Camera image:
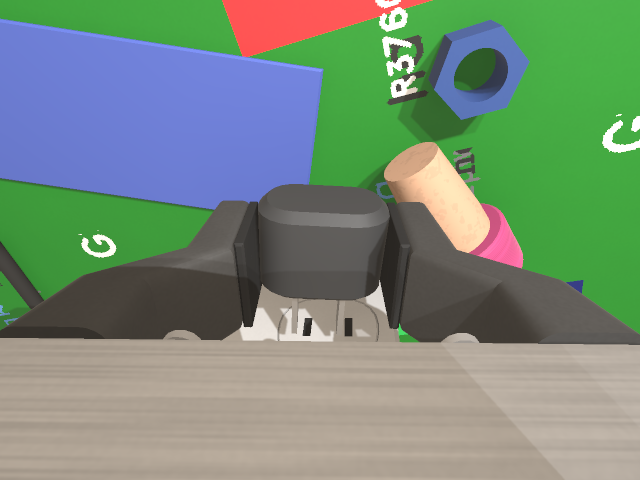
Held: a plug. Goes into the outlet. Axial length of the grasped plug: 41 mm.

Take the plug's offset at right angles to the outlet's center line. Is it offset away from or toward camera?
Toward
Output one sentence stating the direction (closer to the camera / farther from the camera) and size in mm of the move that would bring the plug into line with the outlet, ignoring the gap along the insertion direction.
Move it 5 mm farther from the camera.
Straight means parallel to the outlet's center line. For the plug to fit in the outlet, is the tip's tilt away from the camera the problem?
No
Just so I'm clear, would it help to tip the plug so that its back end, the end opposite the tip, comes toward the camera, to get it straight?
Yes
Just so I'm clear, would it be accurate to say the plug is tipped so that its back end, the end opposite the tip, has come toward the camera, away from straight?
No
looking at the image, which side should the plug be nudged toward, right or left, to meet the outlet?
right
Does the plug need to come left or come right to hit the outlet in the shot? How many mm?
Right, 3 mm
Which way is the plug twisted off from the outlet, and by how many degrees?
Counterclockwise, 4°
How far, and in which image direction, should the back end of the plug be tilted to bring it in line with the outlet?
8° to the left
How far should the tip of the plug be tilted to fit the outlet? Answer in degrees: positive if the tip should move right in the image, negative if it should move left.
+8°
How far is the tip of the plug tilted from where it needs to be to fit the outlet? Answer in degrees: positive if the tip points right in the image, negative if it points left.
-8°
